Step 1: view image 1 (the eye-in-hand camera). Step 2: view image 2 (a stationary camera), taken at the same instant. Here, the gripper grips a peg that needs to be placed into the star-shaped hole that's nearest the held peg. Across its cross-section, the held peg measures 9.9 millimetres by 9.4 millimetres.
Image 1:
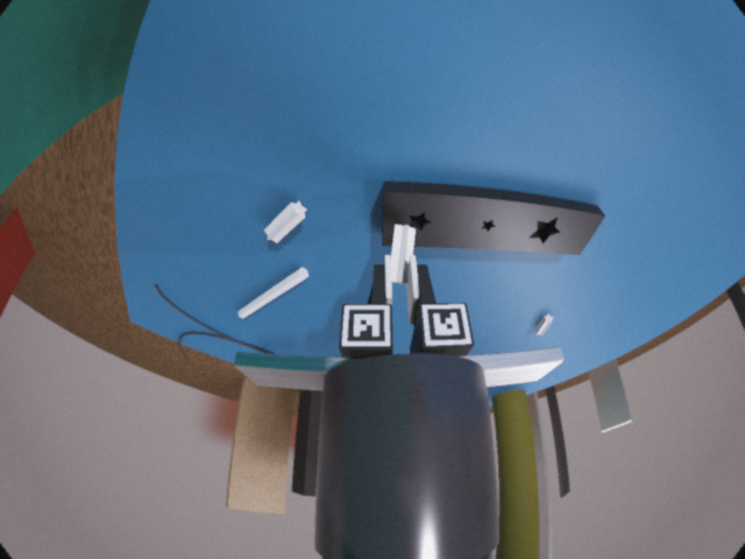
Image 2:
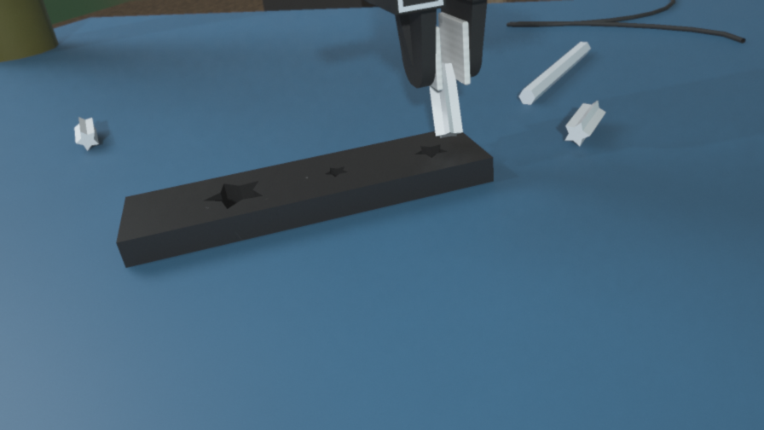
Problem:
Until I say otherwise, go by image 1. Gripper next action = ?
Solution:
Tilt the peg's back end 13° to the right and 30° nearer to the camera, pivoting on its tip. Move the peg 7.3 mm to the right and 1.5 mm further from the camera. Then push it straight in.
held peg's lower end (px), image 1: [404, 227]
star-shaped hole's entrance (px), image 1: [418, 221]
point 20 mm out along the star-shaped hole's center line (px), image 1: [423, 251]
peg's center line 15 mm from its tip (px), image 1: [400, 258]
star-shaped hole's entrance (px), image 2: [431, 150]
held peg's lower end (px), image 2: [449, 134]
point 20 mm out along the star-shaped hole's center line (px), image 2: [427, 98]
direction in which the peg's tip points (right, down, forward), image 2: [0.12, 0.99, -0.06]
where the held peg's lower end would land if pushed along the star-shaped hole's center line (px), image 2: [449, 146]
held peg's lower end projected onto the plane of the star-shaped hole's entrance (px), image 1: [403, 221]

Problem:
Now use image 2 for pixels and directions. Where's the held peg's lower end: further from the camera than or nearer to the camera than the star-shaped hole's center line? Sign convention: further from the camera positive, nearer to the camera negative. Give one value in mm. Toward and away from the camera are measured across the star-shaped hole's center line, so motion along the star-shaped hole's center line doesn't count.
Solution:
2.5

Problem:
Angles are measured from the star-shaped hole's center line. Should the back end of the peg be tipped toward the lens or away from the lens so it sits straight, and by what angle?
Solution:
Toward the lens, 33°
